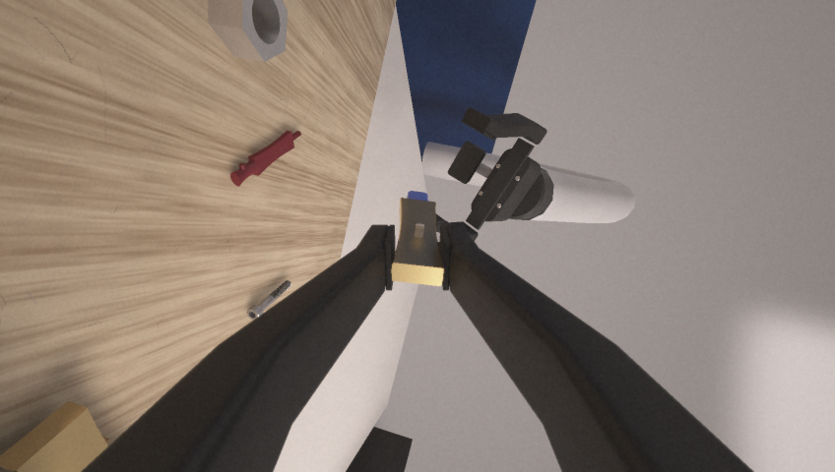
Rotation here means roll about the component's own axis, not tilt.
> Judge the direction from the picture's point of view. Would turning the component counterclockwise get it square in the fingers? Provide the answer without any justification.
yes
